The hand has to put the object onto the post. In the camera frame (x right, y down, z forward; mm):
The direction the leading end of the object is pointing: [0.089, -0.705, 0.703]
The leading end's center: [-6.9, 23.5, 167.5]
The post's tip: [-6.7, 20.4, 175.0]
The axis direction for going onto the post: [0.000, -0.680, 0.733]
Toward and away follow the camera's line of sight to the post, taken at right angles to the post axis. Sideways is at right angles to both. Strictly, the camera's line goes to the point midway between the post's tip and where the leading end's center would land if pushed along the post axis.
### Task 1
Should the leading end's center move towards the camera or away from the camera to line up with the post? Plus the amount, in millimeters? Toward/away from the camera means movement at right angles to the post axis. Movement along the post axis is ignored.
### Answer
Away, 2.8 mm
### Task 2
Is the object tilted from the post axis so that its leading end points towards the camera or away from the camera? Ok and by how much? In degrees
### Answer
Towards, 2 deg
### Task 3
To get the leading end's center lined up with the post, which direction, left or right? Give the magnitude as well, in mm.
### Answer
Right, 0.4 mm
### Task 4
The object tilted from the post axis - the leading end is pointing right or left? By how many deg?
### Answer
Right, 5 deg
